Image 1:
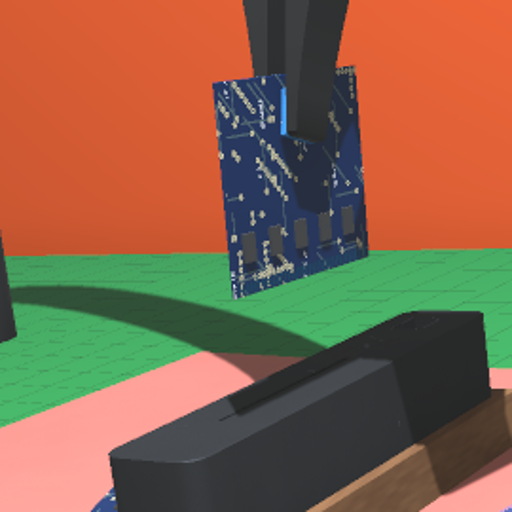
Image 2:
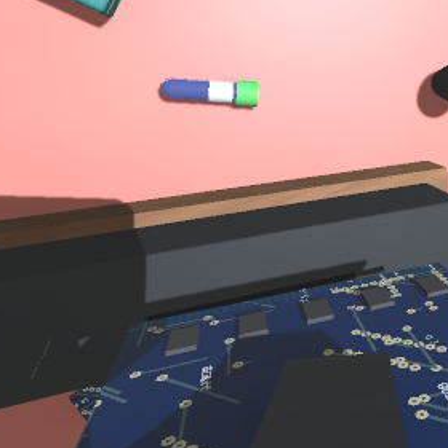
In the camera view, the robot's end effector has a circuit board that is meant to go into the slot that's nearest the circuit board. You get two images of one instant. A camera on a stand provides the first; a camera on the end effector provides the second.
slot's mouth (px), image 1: (286, 387)
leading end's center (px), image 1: (305, 276)
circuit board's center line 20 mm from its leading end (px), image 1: (300, 214)
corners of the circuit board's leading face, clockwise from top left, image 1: (235, 298), (362, 257), (366, 257), (240, 298)
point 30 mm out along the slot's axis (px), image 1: (275, 300)
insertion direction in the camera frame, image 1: [0.12, 0.97, 0.23]
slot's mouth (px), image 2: (273, 292)
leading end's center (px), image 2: (299, 293)
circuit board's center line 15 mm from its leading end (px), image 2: (308, 319)
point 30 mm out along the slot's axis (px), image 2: (286, 338)
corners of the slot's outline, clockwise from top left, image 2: (149, 316), (379, 267), (379, 272), (150, 322)
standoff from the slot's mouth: 38.6 mm
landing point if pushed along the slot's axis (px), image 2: (280, 244)
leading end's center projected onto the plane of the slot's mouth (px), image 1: (320, 391)
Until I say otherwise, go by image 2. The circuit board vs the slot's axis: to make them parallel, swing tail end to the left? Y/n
no
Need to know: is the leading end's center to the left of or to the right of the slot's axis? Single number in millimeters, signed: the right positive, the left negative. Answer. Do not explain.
6.7
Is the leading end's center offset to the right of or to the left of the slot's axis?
right
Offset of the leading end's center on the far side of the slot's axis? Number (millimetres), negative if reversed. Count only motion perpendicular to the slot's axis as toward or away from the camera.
-14.8
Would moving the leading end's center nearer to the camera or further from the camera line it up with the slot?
further
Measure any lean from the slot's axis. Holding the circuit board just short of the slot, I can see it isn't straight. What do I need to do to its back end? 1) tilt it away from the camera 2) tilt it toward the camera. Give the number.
1
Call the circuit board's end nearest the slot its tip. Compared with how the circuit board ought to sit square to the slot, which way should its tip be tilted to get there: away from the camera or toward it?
Toward it
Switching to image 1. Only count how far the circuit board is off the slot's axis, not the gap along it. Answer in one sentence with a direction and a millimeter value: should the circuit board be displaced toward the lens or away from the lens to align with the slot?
It should be displaced 12.2 mm away from the lens.
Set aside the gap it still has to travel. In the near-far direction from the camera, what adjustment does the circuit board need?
Move it farther from the camera.
